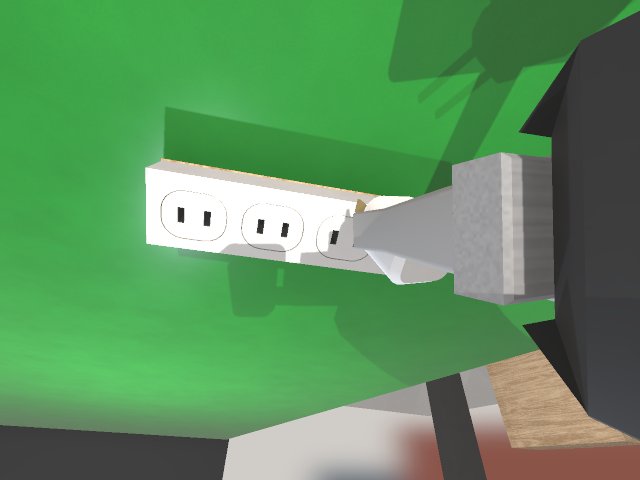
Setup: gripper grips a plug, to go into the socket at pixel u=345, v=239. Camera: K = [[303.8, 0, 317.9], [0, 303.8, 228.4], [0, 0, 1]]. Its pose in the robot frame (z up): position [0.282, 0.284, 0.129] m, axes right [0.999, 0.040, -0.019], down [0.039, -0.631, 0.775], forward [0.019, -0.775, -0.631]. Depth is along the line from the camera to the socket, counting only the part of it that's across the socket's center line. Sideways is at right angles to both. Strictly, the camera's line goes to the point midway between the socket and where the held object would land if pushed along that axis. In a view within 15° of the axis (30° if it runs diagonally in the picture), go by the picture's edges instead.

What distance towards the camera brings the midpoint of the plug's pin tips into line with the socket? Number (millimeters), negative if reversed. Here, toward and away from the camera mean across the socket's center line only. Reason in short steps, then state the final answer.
Leading end at (369,205), socket at (345,239)
Gap along the axis ≈ 14.9 mm
Pushed straight in, it lands at (362,196)
Its miss has a component of 28.7 px closer to the camera
Scale that way ≈ 1.74 px/mm
Offset = 28.7 / 1.74 = 16.5 mm
So: -16.5
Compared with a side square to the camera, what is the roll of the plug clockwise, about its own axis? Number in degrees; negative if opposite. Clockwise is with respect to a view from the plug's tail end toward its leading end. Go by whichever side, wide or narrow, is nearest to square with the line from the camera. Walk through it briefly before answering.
Across its leading end, its midline runs from (367,211) to (370,199)
Square to the camera, that would run from (364,210) to (373,200)
So it's rolled about 34° counterclockwise
So: -34
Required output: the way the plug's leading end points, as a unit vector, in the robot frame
[-0.33, -0.34, -0.88]
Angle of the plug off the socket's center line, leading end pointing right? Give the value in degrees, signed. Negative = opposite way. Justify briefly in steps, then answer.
Leading end at (369,205)
10 mm back along its center line: (379,214)
If it were straight, that would be at (374,212)
The difference has a component of 3.3 px right
At about 2.3 px/mm, that's 3.3 / 2.3 = 1.4 mm
Its tail end leans asin(1.4 / 10) = 8° that way, so its leading end points left
So: -8
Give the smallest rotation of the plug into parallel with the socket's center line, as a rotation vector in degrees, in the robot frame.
[-7, -12, 8]
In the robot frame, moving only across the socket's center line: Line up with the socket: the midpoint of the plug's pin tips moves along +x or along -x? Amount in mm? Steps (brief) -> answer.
Move right ≈ -18.4 mm, along [0.84, 0.44, -0.32]
Move farther from the camera ≈ 16.5 mm, along [0.54, -0.76, 0.37]
x: -18.4 × 0.84 + 16.5 × 0.54 = -6.5 mm
So: -x, 6.5 mm
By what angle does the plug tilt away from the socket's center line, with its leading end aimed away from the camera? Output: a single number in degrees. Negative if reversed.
-14
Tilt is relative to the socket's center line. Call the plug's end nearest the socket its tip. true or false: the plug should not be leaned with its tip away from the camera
false
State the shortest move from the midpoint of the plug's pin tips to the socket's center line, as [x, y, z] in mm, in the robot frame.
[-6.6, -20.5, 12.1]
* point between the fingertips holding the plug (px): (395,230)
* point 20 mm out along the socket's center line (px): (352,255)
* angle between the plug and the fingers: 29°
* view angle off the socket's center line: 26°
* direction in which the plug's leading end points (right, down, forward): [-0.33, -0.48, 0.82]
